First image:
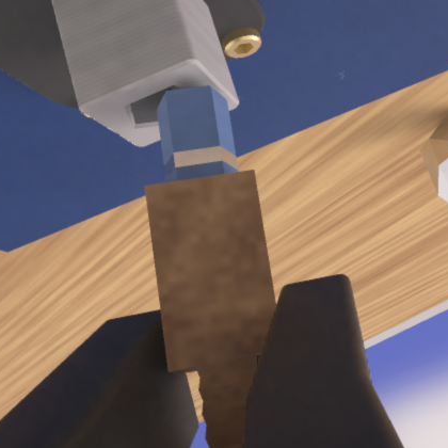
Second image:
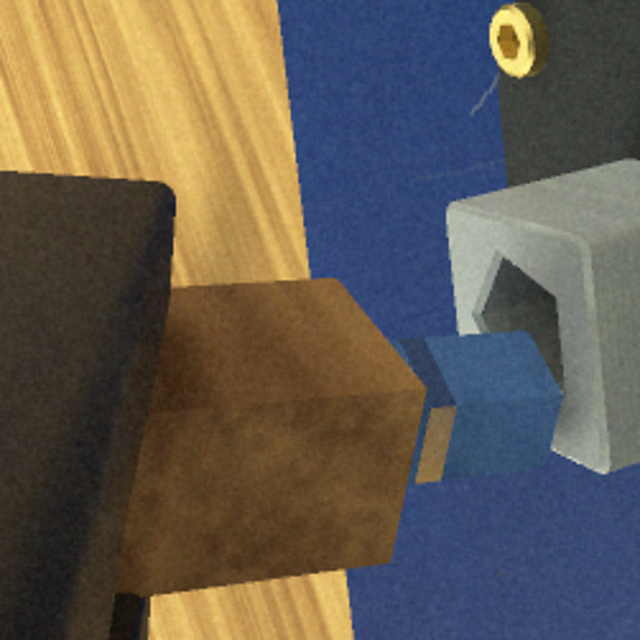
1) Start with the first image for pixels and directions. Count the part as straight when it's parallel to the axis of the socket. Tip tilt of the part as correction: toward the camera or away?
As correction, the tip should be tilted 6° away from the camera.
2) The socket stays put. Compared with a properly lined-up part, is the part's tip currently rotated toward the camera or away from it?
The tip is rotated 6° toward the camera.
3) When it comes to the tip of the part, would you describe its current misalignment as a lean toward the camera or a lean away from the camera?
Toward
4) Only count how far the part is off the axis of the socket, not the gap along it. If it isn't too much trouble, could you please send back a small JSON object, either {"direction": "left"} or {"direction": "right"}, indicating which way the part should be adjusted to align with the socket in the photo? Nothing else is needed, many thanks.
{"direction": "left"}
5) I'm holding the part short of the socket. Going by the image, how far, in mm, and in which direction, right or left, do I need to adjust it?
3.4 mm, left
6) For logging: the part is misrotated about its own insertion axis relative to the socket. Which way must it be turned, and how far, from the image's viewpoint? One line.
counterclockwise 18 degrees
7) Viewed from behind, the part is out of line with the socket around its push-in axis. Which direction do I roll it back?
Counterclockwise
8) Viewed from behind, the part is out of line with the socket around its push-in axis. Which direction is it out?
Clockwise
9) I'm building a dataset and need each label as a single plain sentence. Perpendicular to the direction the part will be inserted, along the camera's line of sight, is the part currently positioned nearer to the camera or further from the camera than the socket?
It is positioned nearer to the camera.
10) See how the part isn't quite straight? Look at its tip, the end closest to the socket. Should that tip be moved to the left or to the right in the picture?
Left
